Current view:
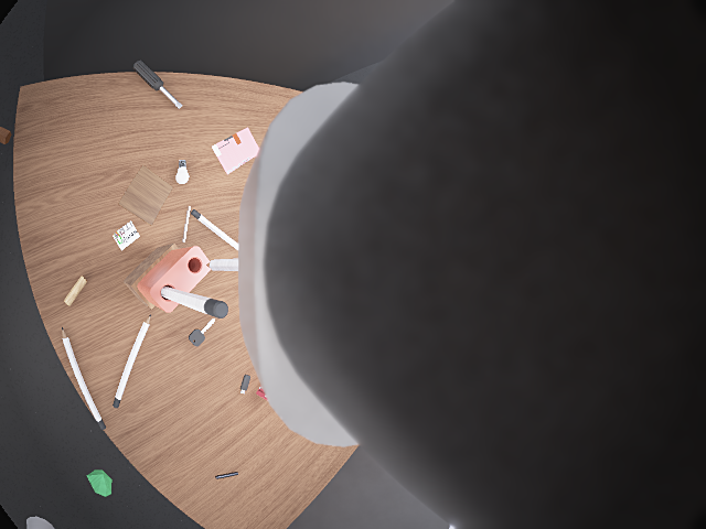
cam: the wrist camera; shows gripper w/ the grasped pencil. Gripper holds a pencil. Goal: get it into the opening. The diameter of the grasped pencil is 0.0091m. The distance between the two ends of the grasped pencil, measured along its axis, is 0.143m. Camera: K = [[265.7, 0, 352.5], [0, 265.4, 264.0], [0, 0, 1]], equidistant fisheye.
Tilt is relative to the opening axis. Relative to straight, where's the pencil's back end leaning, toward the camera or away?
It's leaning away from the camera.
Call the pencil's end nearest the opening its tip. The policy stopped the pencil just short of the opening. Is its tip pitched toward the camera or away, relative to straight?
Its tip is pitched toward the camera.
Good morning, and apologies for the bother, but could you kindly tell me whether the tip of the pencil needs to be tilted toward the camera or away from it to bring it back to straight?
Away
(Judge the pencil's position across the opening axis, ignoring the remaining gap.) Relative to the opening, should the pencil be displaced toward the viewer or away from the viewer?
Toward the viewer
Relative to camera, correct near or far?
Near
